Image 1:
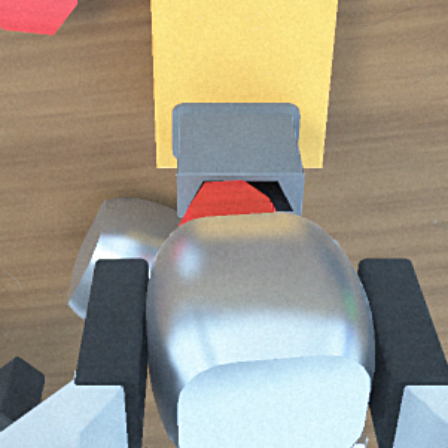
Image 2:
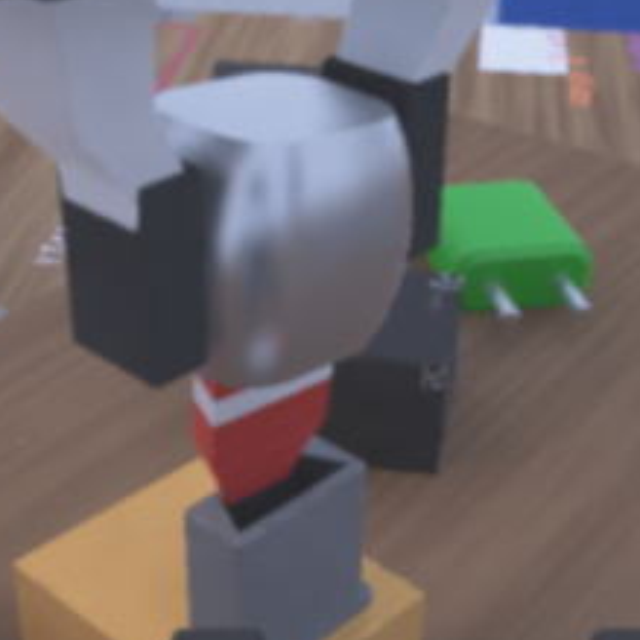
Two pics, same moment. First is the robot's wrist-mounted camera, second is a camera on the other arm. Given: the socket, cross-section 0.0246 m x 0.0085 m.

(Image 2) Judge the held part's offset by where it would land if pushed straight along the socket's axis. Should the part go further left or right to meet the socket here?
right
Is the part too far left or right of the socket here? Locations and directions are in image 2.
left
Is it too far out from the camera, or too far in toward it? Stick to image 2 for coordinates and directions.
Too far in toward the camera, 0.7 mm.
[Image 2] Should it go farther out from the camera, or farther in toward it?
Farther out from the camera, 0.7 mm.
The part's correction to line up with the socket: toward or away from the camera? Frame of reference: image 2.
Away
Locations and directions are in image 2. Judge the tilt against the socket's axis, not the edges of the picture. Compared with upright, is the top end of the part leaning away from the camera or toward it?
away
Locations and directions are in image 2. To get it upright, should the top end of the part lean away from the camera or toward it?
toward
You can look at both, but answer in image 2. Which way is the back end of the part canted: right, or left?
It's canted right.
